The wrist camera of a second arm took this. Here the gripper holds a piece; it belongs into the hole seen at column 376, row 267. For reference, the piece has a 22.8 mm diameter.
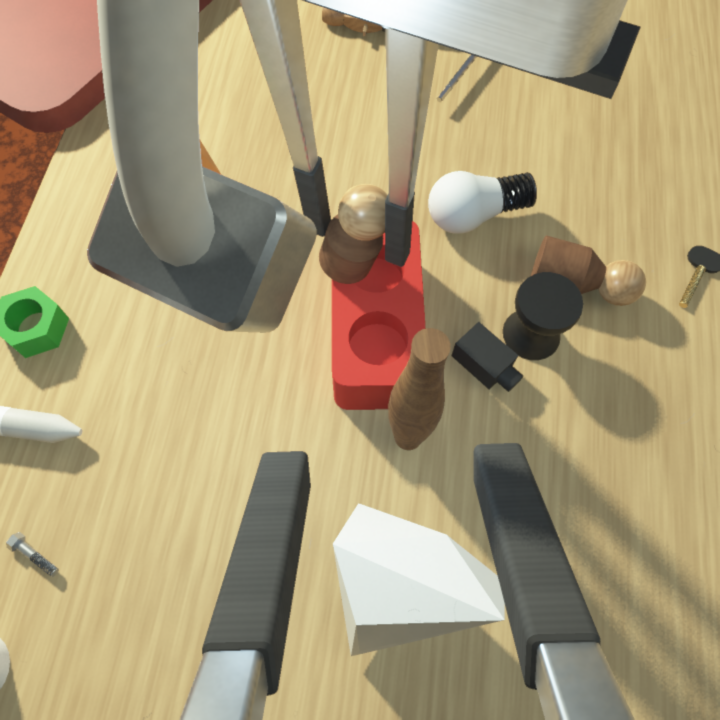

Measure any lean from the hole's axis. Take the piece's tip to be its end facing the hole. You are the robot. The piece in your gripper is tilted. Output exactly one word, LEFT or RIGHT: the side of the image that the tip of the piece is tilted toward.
LEFT

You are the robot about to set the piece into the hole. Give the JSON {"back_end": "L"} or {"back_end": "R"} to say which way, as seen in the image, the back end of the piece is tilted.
{"back_end": "R"}

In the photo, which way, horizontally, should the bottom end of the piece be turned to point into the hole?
Right

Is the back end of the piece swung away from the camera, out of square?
No

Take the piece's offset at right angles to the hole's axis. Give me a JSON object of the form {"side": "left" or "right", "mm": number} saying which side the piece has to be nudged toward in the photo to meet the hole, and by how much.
{"side": "right", "mm": 13.1}

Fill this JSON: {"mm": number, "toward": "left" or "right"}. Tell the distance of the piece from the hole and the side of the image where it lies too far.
{"mm": 13.1, "toward": "left"}

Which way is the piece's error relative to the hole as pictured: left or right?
Left

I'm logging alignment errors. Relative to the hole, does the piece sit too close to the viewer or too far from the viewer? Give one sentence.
It sits too far from the viewer.

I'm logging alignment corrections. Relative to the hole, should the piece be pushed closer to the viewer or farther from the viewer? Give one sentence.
It should be pushed closer to the viewer.

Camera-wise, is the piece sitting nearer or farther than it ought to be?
farther
